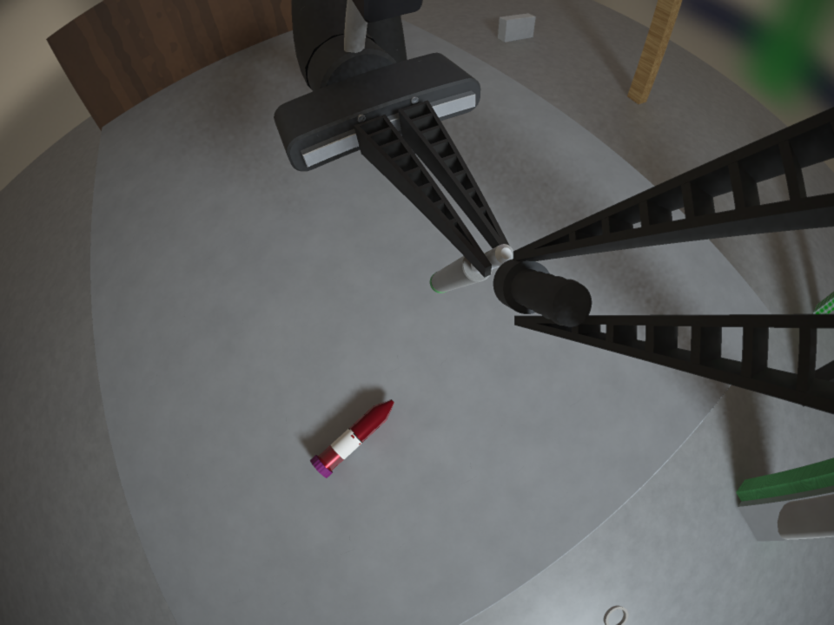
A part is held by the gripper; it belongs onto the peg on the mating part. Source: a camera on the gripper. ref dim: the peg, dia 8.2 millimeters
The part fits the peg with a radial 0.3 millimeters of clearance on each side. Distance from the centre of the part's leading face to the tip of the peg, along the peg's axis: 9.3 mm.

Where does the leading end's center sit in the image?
(516,283)
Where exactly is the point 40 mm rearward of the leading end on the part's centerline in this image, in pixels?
(563,301)
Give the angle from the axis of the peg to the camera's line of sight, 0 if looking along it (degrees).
22.2 degrees
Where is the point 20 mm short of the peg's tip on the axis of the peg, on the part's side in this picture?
(525,244)
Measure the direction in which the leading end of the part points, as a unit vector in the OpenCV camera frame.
[-0.08, -0.19, 0.98]
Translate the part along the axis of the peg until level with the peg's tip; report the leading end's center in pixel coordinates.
(507,285)
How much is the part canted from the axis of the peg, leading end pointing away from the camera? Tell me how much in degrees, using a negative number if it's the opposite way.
5.9
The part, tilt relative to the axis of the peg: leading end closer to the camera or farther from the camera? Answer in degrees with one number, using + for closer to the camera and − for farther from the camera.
-5.9
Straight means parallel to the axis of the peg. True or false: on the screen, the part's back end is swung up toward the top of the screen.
False
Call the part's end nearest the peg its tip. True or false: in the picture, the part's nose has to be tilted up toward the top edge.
False
